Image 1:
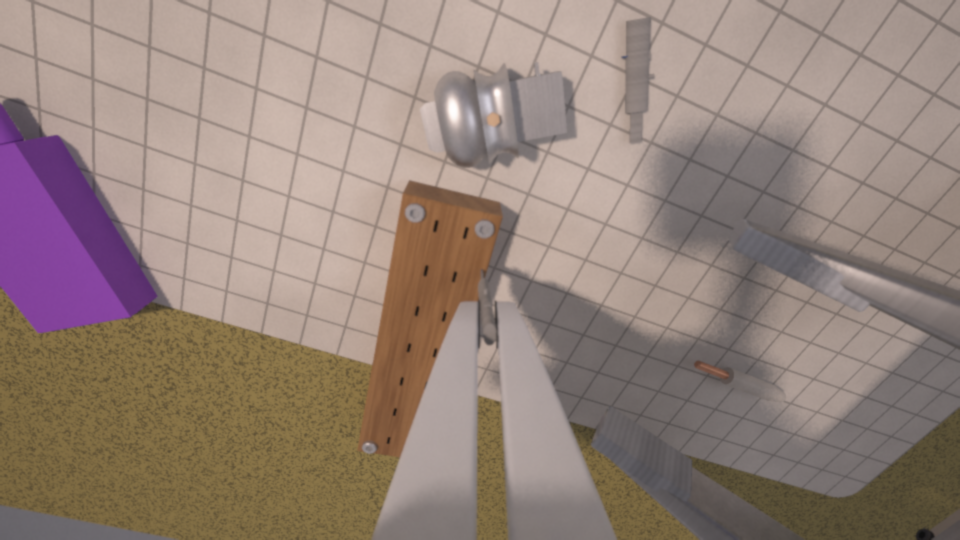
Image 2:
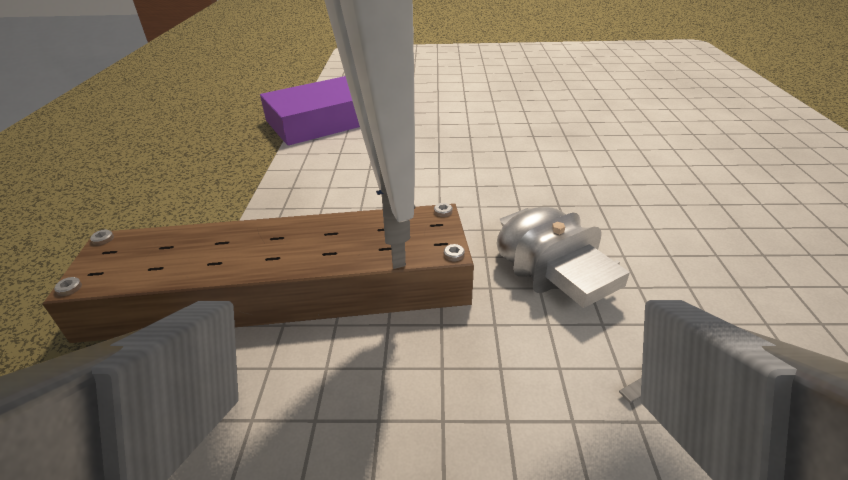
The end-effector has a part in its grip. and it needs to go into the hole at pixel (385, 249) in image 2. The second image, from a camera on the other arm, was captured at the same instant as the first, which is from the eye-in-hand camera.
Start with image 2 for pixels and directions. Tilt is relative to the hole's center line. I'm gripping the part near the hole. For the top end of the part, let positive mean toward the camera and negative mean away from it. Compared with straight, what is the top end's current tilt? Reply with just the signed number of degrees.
2
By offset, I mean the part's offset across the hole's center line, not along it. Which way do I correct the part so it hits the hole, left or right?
left
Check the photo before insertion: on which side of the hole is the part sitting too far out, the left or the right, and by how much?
The right, 3.9 mm
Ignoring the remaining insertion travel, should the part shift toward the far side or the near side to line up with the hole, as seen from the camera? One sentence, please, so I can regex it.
It should shift toward the far side.
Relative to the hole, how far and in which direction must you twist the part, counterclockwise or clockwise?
Twist it 14° clockwise.
